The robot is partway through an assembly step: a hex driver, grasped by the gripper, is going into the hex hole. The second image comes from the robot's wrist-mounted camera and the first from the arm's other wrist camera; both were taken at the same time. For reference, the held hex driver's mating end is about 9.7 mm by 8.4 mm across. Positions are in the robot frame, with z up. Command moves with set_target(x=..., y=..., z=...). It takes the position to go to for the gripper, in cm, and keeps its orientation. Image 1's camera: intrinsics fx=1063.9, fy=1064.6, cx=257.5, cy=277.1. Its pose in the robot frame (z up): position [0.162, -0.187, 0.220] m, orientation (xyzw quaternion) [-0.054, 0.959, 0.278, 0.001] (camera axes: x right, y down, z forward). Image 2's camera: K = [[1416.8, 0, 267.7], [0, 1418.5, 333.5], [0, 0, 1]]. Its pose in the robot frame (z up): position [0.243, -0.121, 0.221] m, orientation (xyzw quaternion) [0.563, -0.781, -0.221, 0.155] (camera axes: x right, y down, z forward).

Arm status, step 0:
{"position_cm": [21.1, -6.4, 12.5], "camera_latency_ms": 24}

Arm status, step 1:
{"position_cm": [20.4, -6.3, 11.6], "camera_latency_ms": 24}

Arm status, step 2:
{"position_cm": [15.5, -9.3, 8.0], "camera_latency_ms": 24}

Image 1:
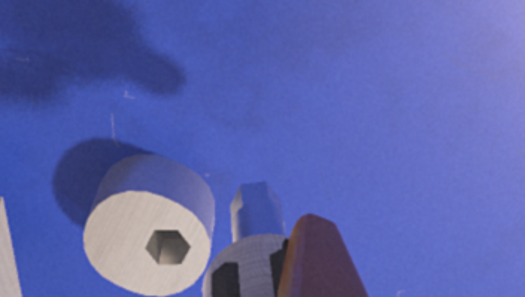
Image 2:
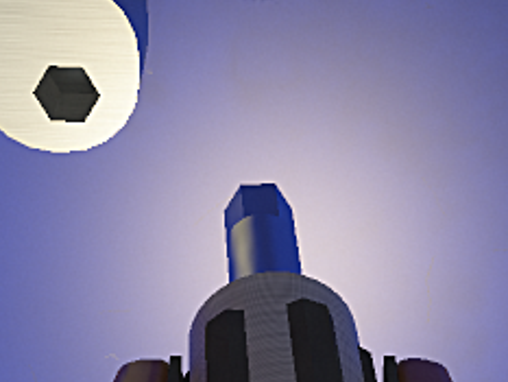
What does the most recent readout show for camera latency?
24 ms
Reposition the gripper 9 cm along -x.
set_target(x=6.5, y=-9.3, z=8.0)
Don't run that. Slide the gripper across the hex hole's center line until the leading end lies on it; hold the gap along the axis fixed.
set_target(x=17.3, y=-6.8, z=8.0)
